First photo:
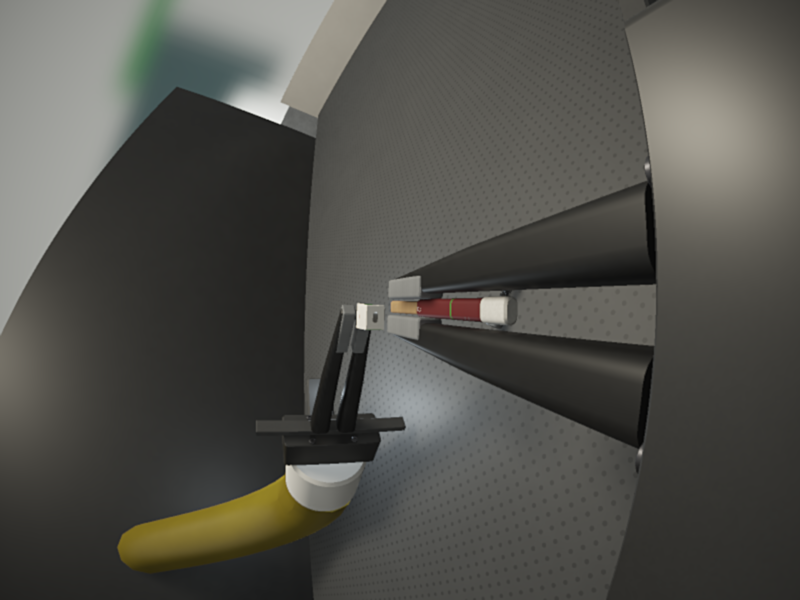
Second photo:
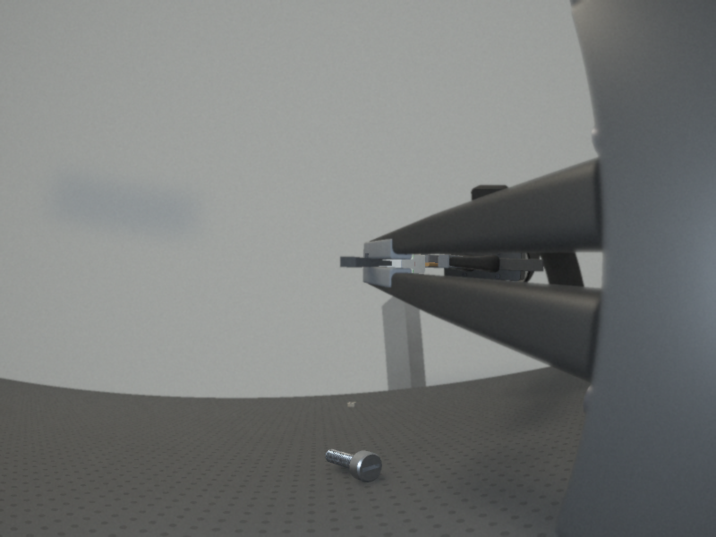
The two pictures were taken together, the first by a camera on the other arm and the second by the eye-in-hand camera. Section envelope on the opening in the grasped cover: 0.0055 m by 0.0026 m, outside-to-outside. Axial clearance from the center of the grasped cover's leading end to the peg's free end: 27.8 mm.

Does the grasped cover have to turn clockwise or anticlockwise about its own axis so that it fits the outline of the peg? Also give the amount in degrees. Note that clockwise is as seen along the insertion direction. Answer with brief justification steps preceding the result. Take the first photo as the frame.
Across its leading end, its midline runs from (374, 330) to (375, 305)
Matched to the peg, that would run from (374, 330) to (375, 305)
So it's rolled about 0°
Final answer: 0 degrees
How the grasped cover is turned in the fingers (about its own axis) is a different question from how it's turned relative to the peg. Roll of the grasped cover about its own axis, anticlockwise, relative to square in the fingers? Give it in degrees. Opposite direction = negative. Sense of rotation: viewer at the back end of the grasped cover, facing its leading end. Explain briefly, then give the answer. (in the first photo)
Across its leading end, its midline runs from (374, 330) to (375, 305)
Square in the fingers, that would run from (374, 330) to (375, 305)
So it's rolled about 0°
Final answer: 0
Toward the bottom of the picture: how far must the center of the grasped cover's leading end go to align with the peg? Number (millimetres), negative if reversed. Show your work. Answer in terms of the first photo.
Leading end at (375, 317), peg at (393, 306)
Gap along the axis ≈ 27.8 mm
Pushed straight on, it lands at (392, 319)
Its miss has a component of 13.0 px toward the bottom of the picture
Scale that way ≈ 2.3 px/mm
Offset = 13.0 / 2.3 = 5.7 mm
Final answer: -5.7
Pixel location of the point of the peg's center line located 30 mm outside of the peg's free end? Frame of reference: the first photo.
(374, 306)
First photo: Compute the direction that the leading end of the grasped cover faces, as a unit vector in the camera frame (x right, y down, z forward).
[0.33, 0.00, -0.94]
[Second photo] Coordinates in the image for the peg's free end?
(425, 264)
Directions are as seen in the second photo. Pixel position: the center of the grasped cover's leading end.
(414, 264)
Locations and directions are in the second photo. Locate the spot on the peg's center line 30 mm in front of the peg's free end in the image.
(403, 263)
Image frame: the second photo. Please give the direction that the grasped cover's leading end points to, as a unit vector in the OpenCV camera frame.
[0.56, 0.00, 0.83]
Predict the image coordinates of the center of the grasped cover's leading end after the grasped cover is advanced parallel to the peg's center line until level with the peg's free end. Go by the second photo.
(433, 264)
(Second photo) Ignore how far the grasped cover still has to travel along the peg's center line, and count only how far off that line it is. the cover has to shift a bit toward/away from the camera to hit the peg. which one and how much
away, 5.7 mm
